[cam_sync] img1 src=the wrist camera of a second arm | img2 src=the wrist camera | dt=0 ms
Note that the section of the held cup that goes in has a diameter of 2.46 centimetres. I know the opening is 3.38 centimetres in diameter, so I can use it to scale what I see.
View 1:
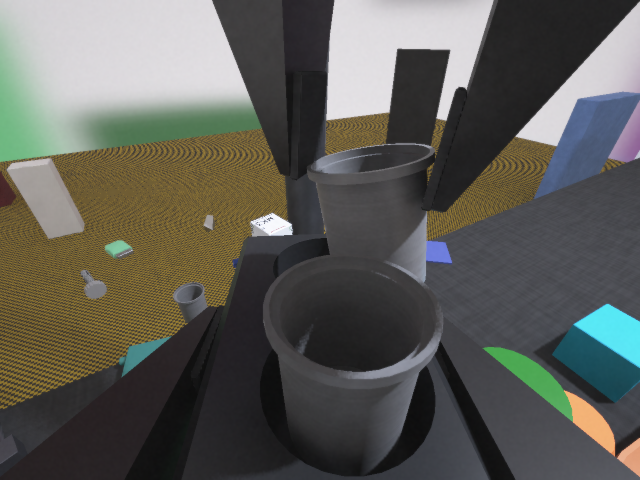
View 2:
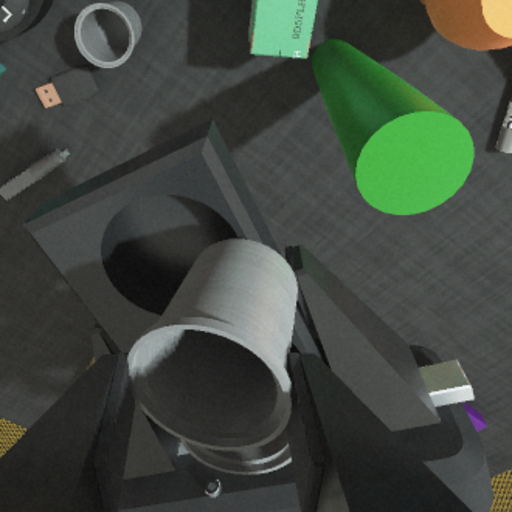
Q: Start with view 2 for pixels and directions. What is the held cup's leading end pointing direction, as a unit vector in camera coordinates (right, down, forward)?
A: [0.27, -0.47, 0.84]

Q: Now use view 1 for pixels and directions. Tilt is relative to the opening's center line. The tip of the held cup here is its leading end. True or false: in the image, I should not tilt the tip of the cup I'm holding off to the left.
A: False

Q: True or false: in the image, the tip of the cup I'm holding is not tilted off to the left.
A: True

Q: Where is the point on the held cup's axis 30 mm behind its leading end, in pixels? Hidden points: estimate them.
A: [368, 167]

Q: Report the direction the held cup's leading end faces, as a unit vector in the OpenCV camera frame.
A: [0.16, 0.89, 0.43]

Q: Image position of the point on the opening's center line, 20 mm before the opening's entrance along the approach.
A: [328, 205]

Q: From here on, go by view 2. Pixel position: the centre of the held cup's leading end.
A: [243, 286]

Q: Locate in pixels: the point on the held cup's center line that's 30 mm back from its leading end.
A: [208, 382]

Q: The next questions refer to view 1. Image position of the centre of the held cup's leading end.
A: [378, 274]

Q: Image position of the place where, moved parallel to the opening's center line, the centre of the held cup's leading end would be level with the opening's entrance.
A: [377, 284]

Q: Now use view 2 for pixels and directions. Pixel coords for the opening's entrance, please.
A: [171, 260]

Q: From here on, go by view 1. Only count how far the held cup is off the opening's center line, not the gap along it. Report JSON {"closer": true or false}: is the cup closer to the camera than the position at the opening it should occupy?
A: {"closer": true}

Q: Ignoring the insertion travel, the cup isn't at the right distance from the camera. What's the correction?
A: Move it farther from the camera.

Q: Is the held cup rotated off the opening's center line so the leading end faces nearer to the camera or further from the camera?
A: nearer

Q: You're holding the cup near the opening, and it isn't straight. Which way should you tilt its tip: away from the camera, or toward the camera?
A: away

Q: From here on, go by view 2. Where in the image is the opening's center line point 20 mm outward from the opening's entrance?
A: [155, 314]

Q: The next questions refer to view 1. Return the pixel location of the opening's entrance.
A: [327, 264]

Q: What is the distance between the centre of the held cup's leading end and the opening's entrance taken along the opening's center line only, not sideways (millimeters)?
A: 3.5 mm

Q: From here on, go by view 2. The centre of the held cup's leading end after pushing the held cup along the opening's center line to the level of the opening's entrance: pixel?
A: [243, 277]

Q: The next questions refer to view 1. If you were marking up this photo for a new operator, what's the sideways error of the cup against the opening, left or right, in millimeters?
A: Right, 15.3 mm
